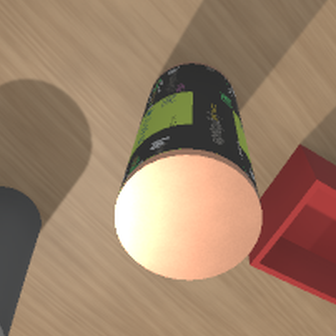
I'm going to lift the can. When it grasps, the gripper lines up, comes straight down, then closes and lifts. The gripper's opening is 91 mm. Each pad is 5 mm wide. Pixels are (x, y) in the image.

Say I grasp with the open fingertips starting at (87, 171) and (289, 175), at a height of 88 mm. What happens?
It's held firmly, and lifts cleanly.
